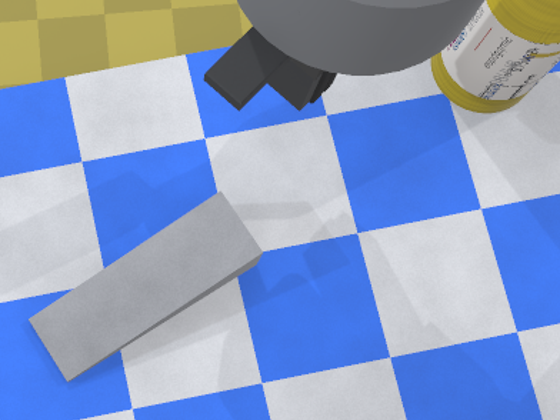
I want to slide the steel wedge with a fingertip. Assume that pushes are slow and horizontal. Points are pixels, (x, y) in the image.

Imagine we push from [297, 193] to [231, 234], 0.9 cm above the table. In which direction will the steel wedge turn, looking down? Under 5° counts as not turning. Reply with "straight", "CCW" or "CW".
straight
